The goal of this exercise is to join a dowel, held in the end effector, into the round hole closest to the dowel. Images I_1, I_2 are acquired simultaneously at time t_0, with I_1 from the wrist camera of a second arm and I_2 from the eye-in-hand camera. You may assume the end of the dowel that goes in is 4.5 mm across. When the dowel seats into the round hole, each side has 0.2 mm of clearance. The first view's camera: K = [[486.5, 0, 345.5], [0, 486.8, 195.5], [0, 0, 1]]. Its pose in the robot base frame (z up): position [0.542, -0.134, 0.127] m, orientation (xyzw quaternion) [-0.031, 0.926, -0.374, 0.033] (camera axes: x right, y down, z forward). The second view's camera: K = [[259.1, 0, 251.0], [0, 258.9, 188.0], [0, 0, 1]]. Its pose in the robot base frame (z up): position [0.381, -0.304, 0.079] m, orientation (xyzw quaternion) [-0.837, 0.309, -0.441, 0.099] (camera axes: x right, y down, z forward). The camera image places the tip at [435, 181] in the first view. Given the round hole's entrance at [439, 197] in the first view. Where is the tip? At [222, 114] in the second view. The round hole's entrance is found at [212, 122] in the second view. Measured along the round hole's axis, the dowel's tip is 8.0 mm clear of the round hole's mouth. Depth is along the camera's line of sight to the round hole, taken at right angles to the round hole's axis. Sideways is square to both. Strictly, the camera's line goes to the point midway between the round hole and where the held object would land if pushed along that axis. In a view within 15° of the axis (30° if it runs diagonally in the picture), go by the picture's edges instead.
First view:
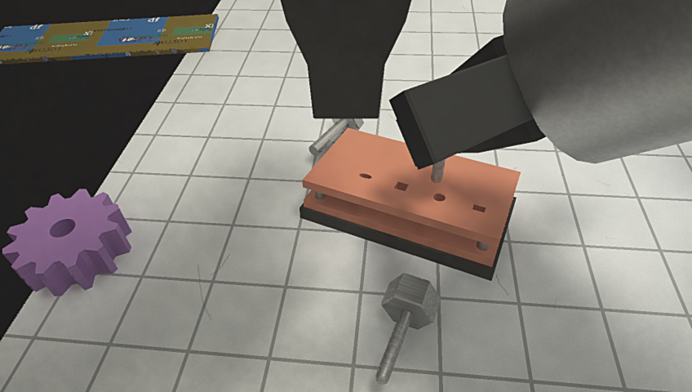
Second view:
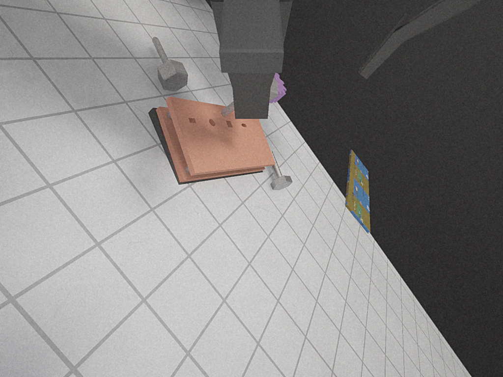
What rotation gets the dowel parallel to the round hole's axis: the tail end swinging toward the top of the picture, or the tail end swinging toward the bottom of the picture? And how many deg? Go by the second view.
0°

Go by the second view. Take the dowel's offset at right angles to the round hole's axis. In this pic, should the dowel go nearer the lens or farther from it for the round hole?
Nearer

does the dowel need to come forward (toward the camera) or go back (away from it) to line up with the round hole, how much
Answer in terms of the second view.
forward, 2 mm
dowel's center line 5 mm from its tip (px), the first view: [437, 171]
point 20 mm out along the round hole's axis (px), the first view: [446, 156]
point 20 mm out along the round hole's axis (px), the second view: [233, 106]
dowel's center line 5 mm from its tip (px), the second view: [227, 110]
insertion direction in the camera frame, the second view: [-0.72, 0.32, 0.61]
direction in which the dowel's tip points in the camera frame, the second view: [-0.72, 0.32, 0.61]
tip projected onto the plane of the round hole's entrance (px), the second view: [214, 120]
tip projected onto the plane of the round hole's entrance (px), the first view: [433, 197]

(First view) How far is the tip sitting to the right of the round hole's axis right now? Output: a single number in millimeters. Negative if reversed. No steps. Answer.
-2

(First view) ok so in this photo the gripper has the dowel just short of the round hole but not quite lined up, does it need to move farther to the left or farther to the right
farther to the right
